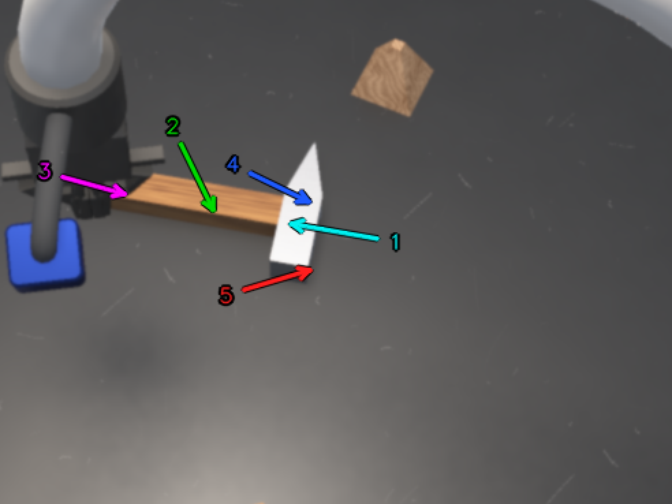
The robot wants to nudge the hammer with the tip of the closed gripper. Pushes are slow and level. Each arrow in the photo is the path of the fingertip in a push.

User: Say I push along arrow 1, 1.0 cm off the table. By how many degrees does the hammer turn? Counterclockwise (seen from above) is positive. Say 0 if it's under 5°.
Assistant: 0
